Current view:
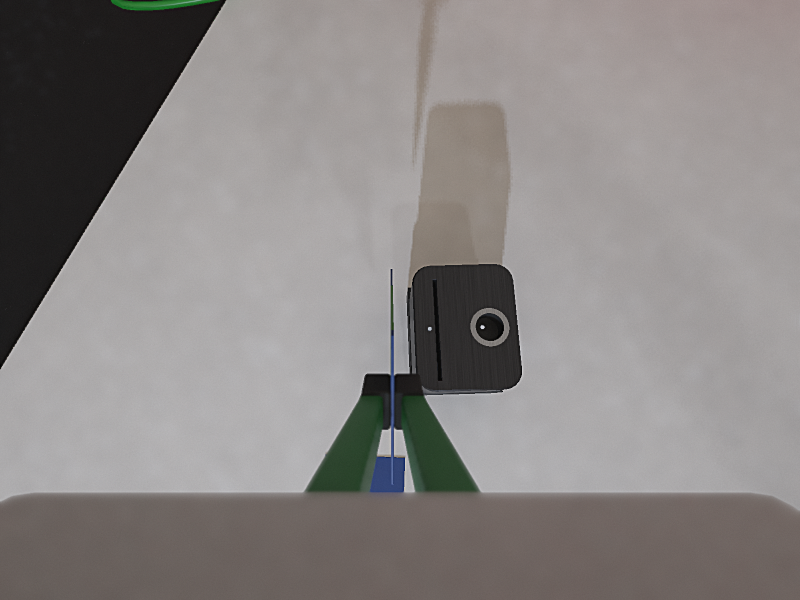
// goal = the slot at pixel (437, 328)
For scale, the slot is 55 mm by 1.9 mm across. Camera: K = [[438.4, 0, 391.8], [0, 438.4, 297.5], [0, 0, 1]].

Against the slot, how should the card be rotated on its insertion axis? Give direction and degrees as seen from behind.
Anticlockwise 2°
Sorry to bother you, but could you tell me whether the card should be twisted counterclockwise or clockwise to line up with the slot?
Counterclockwise
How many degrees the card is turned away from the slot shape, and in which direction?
2° clockwise
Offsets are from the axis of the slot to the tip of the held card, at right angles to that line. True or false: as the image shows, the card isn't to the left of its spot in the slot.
False
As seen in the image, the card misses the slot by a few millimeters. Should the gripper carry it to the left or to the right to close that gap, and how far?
To the right, 25 mm
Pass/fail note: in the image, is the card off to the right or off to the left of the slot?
Off to the left
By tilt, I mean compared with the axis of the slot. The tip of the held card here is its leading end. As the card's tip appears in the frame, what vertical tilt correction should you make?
Tip tilted down
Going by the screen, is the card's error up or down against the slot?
The error is up on the screen.
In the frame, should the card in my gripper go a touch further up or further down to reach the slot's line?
down
